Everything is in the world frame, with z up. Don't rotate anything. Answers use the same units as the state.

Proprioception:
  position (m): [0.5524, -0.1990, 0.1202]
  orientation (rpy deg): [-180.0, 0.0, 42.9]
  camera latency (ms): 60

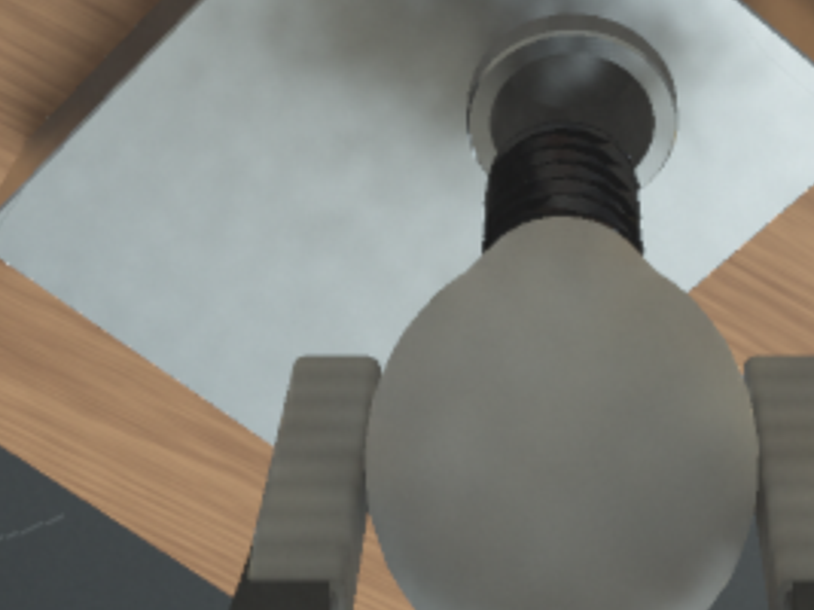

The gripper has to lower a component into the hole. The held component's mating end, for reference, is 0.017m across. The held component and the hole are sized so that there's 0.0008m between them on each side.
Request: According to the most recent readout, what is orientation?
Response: [-180.0, 0.0, 42.9]
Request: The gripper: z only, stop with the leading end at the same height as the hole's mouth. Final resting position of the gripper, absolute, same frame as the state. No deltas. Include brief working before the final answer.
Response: Now at [0.5524, -0.1990, 0.1202]
Move by [0.0000, 0.0000, -0.0053]
x: 0.5524 + 0.0000 = 0.5524
y: -0.1990 + 0.0000 = -0.1990
z: 0.1202 - 0.0053 = 0.1149
Answer: [0.5524, -0.1990, 0.1149]
